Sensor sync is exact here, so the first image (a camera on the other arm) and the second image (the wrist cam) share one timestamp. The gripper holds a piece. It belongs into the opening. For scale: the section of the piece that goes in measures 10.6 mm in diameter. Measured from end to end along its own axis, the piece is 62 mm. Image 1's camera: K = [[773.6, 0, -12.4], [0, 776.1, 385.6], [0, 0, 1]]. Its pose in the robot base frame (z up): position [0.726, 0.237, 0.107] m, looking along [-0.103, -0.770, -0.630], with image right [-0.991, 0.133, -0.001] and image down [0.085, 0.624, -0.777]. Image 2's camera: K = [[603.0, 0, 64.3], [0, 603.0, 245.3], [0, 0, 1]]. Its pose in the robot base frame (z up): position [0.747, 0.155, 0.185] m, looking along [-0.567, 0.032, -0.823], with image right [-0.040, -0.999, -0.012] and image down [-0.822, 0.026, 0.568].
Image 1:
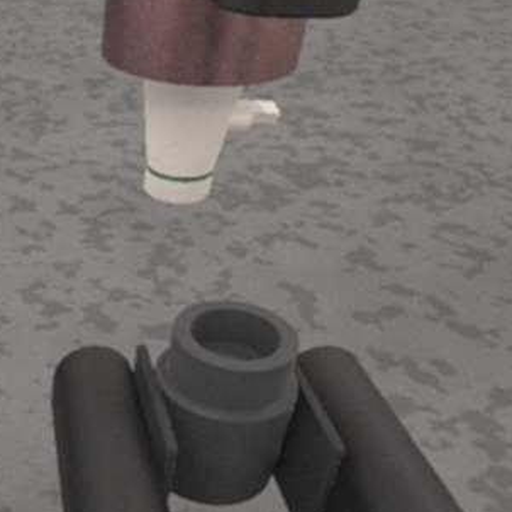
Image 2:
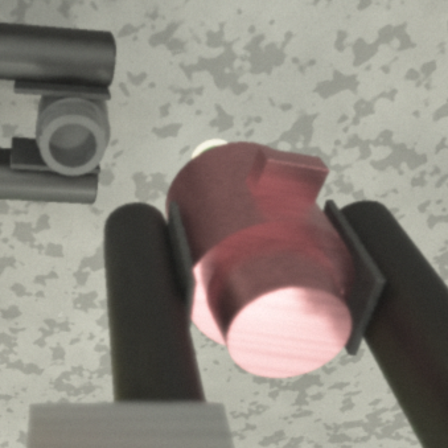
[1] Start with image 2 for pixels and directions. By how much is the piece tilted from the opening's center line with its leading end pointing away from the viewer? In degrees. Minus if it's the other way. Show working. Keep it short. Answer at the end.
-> Leading end at [212, 158]
50 mm back along its center line: [267, 286]
If it were straight, that would be at [267, 286]
The difference has a component of 0.0 px away from the viewer
At about 4.38 px/mm, that's 0.0 / 4.38 = 0.0 mm
Its tail end leans asin(0.0 / 50) = 0° that way
=> 0
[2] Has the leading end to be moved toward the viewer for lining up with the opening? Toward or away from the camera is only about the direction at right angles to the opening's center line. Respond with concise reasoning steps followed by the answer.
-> Image 2: leading end at [212, 158], opening at [72, 145]
Image 1: leading end at [176, 189], opening at [235, 333]
Let g be the gap along the axis, d the offset away from image 2's camera, and s the offset to the right in image 2
s ≈ 32.6 mm
In image 2 it looks 3.1 mm out along the axis: 0.42 g + 0.88 d - 0.23 s = 3.1
In image 1 it looks 21.0 mm out along the axis: 0.84 g + 0.36 d + 0.41 s = 21.0
Solving: g = 4.9 mm, d = 9.7 mm
=> yes
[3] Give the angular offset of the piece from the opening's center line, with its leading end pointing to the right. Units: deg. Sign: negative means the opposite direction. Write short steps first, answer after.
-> Leading end at [212, 158]
50 mm back along its center line: [267, 286]
If it were straight, that would be at [267, 286]
The difference has a component of 0.0 px to the right
At about 5.93 px/mm, that's 0.0 / 5.93 = 0.0 mm
Its tail end leans asin(0.0 / 50) = 0° that way
=> 0
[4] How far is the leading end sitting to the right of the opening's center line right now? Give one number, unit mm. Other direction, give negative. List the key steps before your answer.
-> Leading end at [212, 158], opening at [72, 145]
Gap along the axis ≈ 4.9 mm
Pushed straight in, it lands at [209, 149]
Its miss has a component of 132.3 px to the right
Scale that way ≈ 4.05 px/mm
Offset = 132.3 / 4.05 = 32.7 mm
=> +32.7
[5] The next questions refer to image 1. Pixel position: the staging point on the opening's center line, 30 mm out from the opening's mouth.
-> [288, 109]
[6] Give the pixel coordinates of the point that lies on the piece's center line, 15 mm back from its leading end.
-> [190, 97]
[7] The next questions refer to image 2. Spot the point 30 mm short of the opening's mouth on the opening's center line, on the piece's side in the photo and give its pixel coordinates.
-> [72, 207]
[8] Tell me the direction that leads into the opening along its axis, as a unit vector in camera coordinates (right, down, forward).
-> [0.01, -0.57, 0.82]
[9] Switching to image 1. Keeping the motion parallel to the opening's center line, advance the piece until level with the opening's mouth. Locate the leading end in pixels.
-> [171, 217]
